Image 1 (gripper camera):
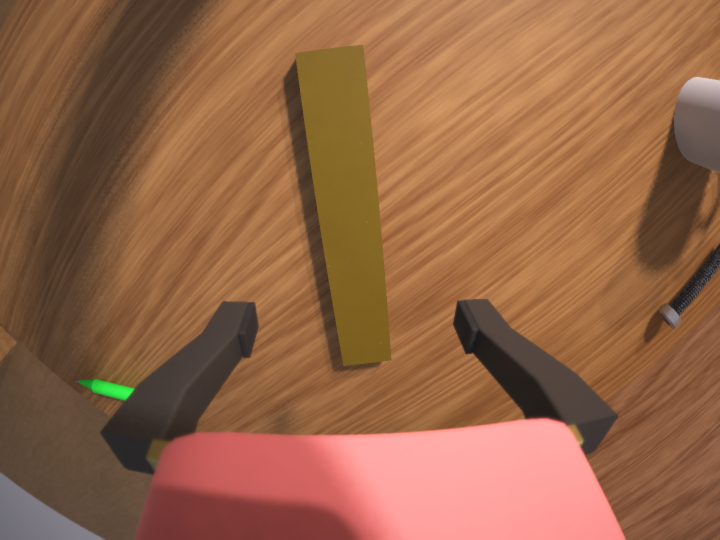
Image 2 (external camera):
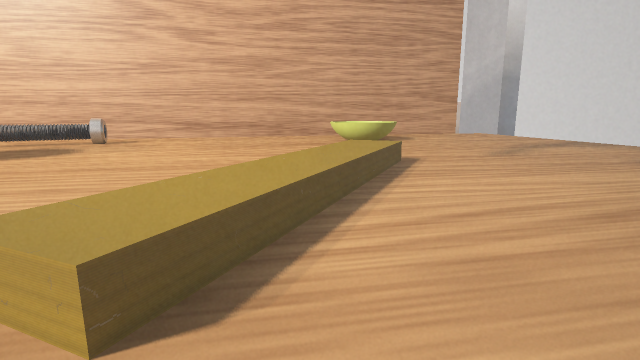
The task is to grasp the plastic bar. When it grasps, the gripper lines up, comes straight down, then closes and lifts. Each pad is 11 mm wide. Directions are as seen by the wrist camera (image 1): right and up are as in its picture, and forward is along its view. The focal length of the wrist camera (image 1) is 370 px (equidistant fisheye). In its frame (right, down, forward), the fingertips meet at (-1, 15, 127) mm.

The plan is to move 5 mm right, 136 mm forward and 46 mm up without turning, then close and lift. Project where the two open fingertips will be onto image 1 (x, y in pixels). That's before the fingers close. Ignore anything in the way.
(317, 227) and (414, 228)

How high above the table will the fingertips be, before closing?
7 mm

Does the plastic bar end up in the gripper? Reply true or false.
true
